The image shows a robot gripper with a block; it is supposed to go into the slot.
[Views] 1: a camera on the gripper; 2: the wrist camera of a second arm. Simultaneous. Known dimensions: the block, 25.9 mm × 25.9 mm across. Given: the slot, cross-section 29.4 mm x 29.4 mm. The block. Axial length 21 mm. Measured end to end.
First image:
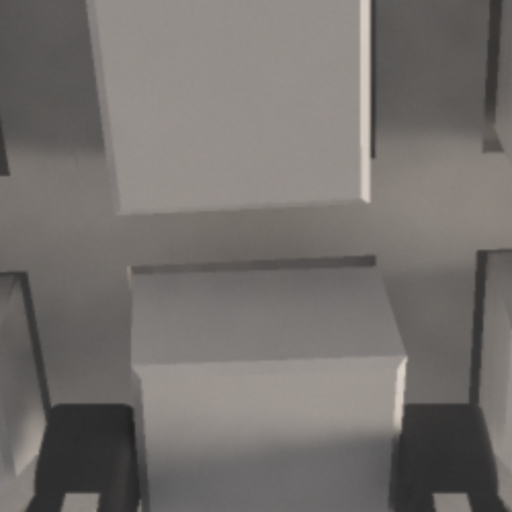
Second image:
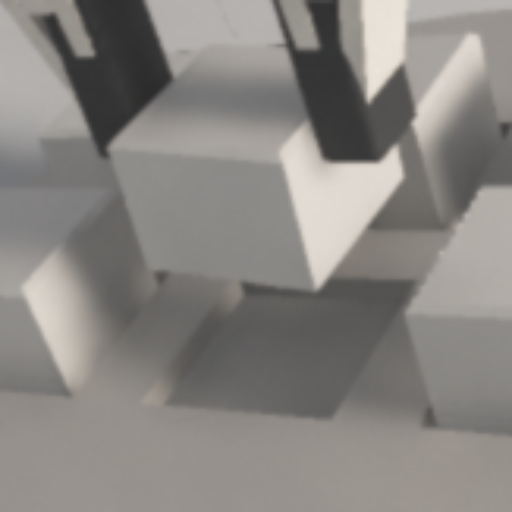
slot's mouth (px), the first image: [257, 368]
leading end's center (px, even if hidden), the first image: [256, 371]
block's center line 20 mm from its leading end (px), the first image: [269, 474]
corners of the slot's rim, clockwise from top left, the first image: [126, 266], [375, 254], [375, 460], [152, 469]
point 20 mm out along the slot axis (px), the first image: [256, 460]
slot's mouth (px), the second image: [280, 341]
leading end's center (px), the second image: [277, 227]
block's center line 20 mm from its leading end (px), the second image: [243, 99]
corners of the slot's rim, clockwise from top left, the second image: [236, 274], [417, 280], [331, 420], [140, 403]
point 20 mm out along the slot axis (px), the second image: [236, 220]
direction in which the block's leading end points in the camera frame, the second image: [0.24, 0.78, 0.58]
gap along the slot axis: 1.35 cm
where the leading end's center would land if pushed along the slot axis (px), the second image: [305, 307]
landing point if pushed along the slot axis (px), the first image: [256, 314]
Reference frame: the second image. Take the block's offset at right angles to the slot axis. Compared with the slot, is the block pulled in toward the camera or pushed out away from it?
Pushed out
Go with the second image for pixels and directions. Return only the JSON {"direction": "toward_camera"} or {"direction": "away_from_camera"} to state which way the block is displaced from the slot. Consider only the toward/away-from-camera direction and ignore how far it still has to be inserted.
{"direction": "away_from_camera"}
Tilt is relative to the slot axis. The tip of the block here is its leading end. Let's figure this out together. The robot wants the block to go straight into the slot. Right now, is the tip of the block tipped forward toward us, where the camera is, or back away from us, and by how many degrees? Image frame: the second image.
Back away from us, 3 degrees.
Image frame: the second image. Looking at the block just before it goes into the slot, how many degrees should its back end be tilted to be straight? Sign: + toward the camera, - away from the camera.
-3°
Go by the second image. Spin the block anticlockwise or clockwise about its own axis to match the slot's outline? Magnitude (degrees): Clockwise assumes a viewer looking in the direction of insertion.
anticlockwise, 3°
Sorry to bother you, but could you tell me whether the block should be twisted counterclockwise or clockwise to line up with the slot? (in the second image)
Counterclockwise
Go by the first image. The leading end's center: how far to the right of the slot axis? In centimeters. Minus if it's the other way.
-0.02
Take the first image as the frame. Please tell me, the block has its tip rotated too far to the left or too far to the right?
Too far to the left.
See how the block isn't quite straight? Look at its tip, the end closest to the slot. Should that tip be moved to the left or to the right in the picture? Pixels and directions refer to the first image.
Right
